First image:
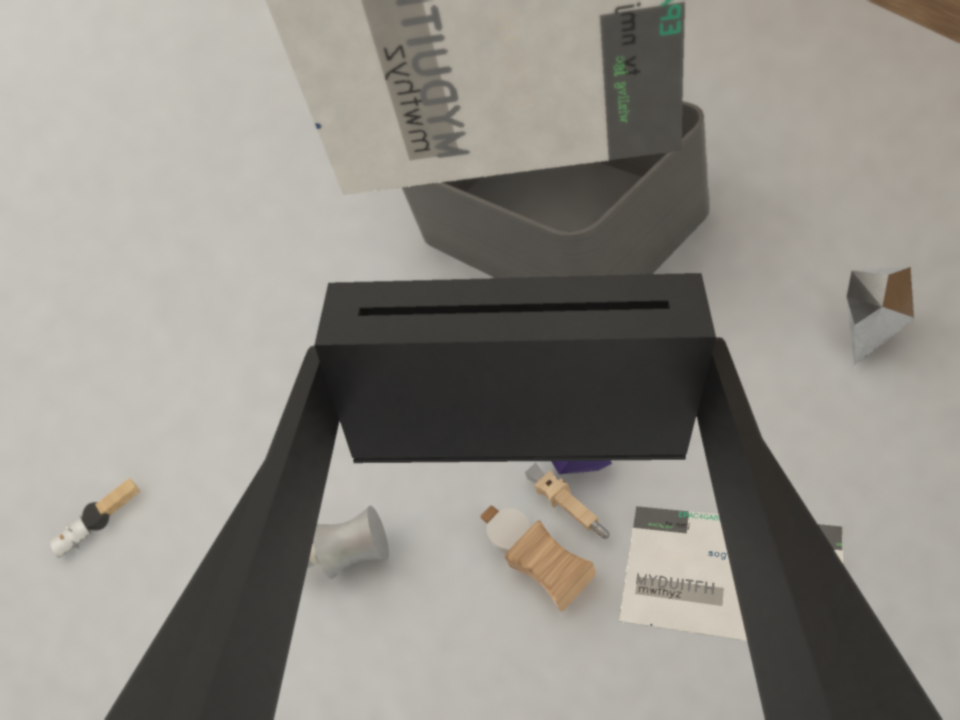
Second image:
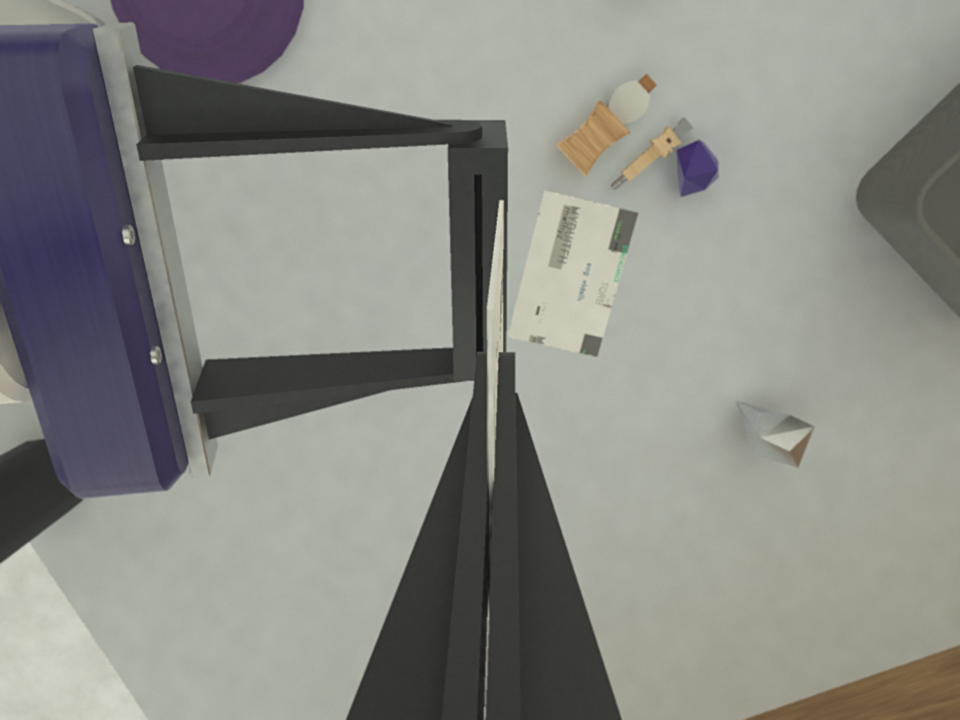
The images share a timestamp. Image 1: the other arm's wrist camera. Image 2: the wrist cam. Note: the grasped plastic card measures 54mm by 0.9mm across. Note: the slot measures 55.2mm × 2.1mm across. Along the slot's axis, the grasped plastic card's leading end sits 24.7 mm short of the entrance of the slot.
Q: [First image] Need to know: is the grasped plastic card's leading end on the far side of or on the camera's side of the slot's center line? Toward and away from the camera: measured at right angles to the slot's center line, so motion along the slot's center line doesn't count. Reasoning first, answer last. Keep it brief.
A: The first image: tip at (506, 172), slot at (511, 308)
The second image: tip at (501, 308), slot at (479, 273)
Let g be the gap along the axis, d the offset away from the first image's camera, and s the offset to the right in the first image
s ≈ 0.1 mm
In the first image it looks 21.5 mm out along the axis: 0.7 g + 0.71 d = 21.5
In the second image it looks 5.8 mm across the axis (right is positive): 1.0 d + 0.07 s = 5.8
Solving: g = 24.8 mm, d = 5.8 mm
Final answer: Far side

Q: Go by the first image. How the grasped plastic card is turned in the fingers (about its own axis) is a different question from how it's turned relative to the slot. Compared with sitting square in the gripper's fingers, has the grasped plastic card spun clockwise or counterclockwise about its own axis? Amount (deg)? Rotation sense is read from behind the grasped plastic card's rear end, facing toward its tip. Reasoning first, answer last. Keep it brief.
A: Across its tip, its midline runs from (351, 192) to (671, 150)
Square in the fingers, that would run from (351, 192) to (671, 150)
So it's rolled about 0°
Final answer: 0 deg

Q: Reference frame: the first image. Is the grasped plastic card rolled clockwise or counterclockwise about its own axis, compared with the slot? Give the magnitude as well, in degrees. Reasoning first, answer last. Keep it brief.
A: Across its tip, its midline runs from (351, 192) to (671, 150)
Matched to the slot, that would run from (351, 192) to (671, 151)
So it's rolled about 0°
Final answer: 0 deg

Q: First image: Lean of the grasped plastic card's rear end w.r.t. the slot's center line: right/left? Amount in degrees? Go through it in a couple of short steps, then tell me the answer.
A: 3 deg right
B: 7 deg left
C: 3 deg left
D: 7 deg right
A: Tip at (506, 172)
20 mm back along its center line: (485, 56)
If it were straight, that would be at (501, 52)
The difference has a component of 16.7 px left
At about 7.2 px/mm, that's 16.7 / 7.2 = 2.3 mm
Its rear end leans asin(2.3 / 20) = 7° that way, so its tip points right
Final answer: B

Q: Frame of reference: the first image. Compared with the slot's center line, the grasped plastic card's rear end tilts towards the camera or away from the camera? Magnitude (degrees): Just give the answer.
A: 2 deg towards

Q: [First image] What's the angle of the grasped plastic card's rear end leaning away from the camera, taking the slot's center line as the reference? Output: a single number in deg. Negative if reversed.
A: -2

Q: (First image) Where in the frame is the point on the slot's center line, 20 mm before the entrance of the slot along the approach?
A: (508, 219)

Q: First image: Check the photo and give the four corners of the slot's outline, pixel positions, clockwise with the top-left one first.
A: (360, 307), (666, 300), (668, 308), (359, 315)

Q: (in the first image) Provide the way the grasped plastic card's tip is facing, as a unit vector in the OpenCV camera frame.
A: [0.18, 0.62, 0.77]

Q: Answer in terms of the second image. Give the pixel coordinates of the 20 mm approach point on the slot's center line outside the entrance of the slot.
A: (478, 301)

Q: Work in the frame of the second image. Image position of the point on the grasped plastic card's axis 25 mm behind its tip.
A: (499, 342)

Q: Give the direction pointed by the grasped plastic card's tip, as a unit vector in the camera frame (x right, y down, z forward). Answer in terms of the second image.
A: [0.04, -0.36, 0.93]

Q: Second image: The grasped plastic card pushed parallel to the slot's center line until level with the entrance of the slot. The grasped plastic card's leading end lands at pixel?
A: (499, 272)

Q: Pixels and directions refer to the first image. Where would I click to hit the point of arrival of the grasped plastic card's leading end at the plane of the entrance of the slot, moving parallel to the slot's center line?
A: (511, 285)
